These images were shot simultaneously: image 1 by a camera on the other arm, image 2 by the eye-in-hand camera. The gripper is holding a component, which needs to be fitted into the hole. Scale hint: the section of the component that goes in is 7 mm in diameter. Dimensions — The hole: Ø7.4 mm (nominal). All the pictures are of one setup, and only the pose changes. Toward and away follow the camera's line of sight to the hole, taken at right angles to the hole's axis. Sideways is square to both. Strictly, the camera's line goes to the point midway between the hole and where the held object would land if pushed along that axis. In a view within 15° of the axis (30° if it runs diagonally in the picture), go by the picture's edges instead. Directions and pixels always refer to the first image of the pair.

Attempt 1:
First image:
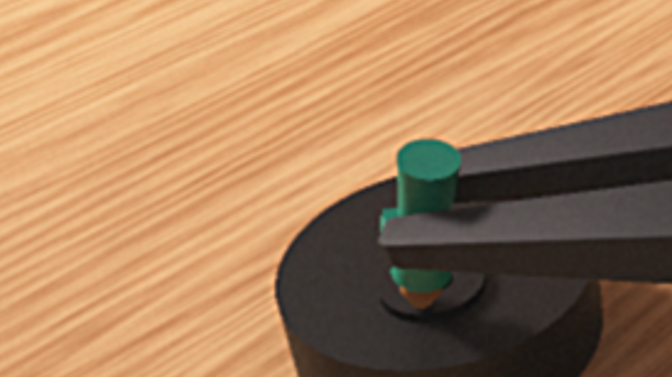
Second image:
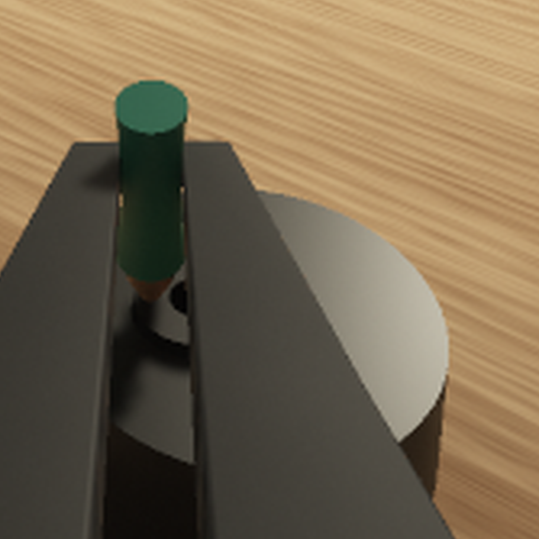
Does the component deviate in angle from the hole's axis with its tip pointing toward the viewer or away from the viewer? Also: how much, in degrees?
6.8° away
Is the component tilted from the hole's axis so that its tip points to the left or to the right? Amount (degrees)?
9.7° left
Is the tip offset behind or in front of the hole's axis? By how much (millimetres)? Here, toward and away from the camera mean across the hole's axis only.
5.9 mm in front
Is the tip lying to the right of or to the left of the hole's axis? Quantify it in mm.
2.6 mm left
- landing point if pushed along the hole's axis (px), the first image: (420, 303)

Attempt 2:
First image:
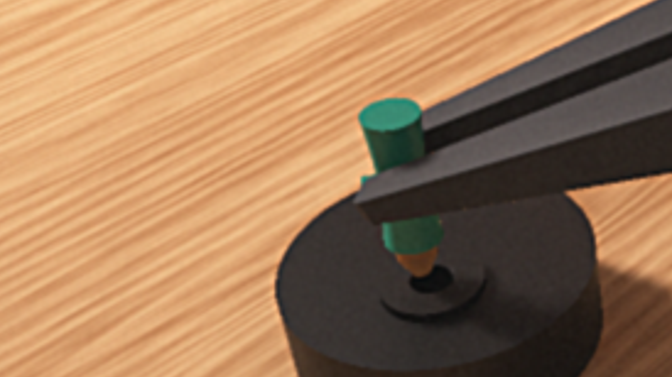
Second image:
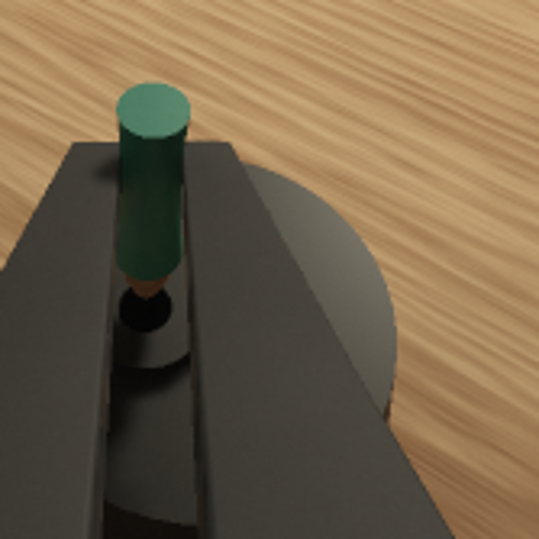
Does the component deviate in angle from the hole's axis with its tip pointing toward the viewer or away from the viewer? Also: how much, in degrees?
1.9° toward
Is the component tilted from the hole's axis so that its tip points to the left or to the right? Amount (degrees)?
0.0°
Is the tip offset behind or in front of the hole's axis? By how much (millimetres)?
0.7 mm behind
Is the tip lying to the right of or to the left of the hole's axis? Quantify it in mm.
1.5 mm left
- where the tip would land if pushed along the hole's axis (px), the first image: (422, 278)

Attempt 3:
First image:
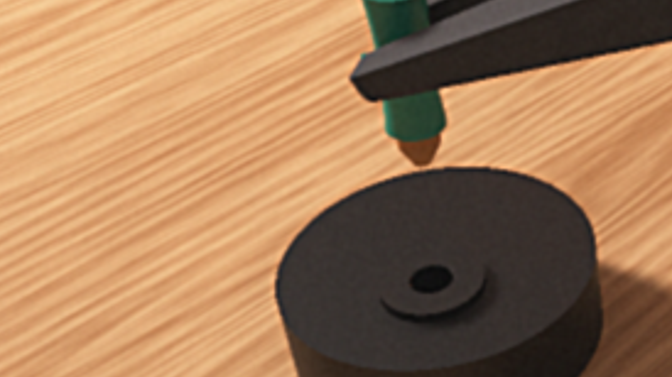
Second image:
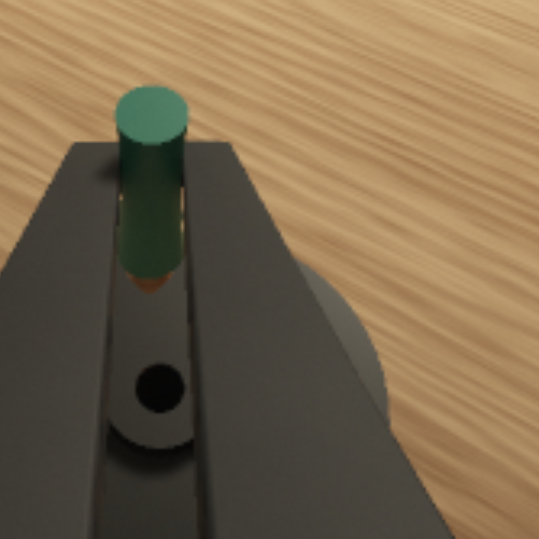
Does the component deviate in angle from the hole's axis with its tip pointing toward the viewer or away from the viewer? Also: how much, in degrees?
0.1° toward
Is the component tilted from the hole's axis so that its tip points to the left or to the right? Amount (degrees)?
0.7° left
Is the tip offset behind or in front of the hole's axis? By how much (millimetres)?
2.8 mm in front
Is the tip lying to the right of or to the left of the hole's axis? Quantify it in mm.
2.1 mm right
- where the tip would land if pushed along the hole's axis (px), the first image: (446, 286)

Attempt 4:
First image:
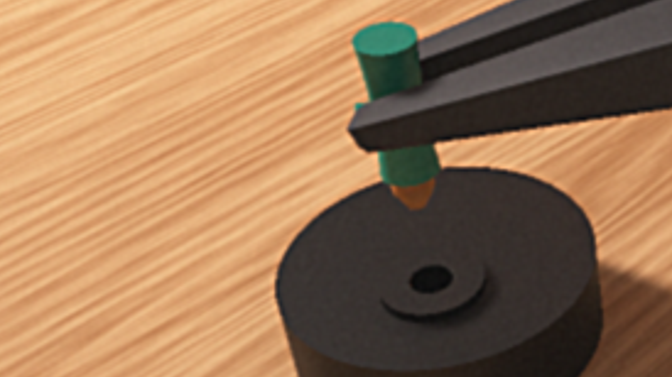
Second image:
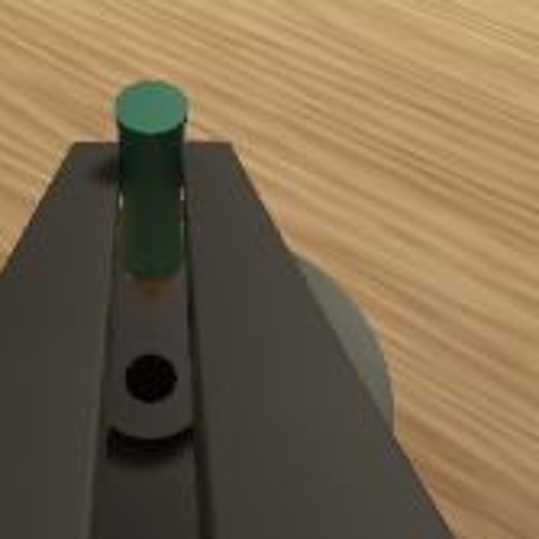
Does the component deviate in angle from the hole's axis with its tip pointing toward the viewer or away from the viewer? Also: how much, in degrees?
0.0°
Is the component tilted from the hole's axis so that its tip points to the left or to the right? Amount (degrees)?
0.0°
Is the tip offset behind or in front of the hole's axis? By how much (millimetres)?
0.0 mm
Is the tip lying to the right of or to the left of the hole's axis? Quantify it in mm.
0.0 mm
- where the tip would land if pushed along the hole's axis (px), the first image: (431, 278)
